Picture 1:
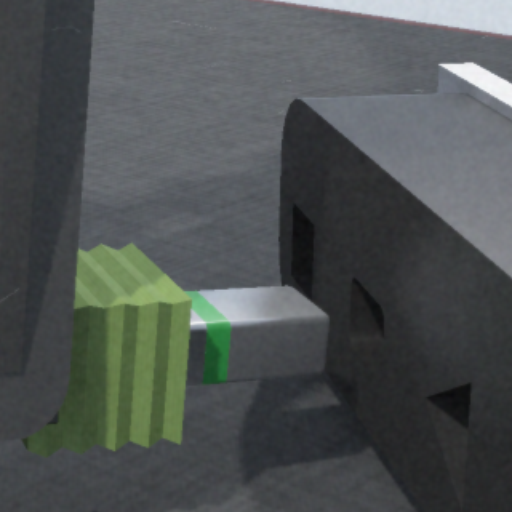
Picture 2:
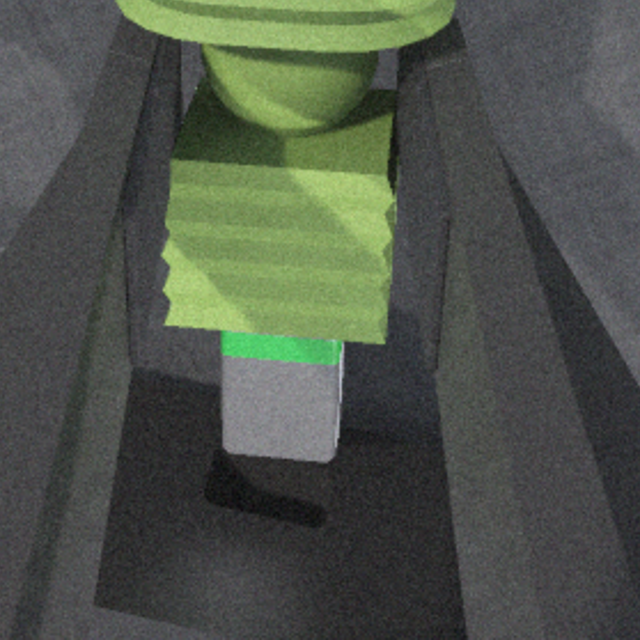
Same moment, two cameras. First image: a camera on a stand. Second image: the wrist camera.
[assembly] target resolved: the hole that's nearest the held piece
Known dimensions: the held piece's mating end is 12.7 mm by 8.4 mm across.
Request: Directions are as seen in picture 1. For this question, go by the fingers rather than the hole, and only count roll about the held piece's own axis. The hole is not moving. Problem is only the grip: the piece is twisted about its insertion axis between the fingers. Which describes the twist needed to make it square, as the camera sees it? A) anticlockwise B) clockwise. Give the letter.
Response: A

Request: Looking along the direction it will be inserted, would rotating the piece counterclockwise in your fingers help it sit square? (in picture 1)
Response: Yes

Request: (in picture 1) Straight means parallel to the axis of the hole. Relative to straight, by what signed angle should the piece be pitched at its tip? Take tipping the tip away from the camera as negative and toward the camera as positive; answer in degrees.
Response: +10°

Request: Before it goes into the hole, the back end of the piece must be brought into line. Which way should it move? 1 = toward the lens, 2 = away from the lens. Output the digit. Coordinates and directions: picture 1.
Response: 2

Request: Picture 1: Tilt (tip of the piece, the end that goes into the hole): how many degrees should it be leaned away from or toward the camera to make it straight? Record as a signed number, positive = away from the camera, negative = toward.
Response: -10°
